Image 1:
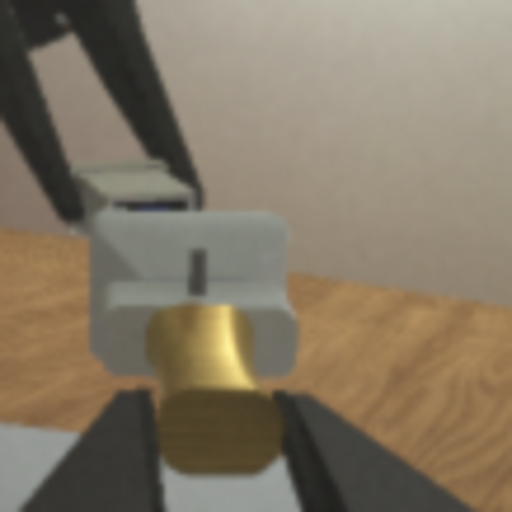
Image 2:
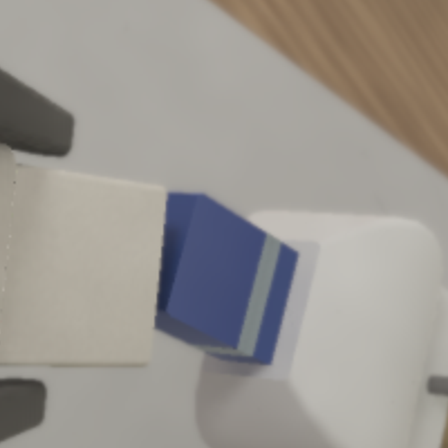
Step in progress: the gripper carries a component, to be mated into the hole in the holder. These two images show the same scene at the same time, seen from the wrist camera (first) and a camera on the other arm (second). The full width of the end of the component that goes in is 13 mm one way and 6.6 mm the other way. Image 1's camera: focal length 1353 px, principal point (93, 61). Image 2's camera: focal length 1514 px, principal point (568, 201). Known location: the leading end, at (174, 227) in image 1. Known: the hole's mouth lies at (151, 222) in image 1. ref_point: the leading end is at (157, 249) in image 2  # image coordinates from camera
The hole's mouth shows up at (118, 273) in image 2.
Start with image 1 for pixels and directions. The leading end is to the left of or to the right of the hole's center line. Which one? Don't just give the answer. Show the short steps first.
Leading end at (174, 227), hole at (151, 222)
Gap along the axis ≈ 5.0 mm
Pushed straight in, it lands at (165, 221)
Its miss has a component of 13.8 px to the right
Scale that way ≈ 5.22 px/mm
Offset = 13.8 / 5.22 = 2.6 mm
=> Right
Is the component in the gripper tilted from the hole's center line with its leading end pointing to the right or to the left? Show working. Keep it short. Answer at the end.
Leading end at (174, 227)
50 mm back along its center line: (195, 324)
If it were straight, that would be at (287, 307)
The difference has a component of 86.9 px to the left
At about 6.54 px/mm, that's 86.9 / 6.54 = 13.3 mm
Its tail end leans asin(13.3 / 50) = 15° that way, so its leading end points to the right
=> Right
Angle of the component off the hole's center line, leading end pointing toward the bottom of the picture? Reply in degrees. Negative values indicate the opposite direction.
-2
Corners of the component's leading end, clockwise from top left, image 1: (140, 209), (209, 210), (208, 244), (139, 243)
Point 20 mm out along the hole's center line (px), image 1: (188, 249)
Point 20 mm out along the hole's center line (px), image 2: (247, 283)
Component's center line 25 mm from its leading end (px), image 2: (288, 321)
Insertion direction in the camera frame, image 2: [-0.44, -0.10, -0.89]
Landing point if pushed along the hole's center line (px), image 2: (121, 246)
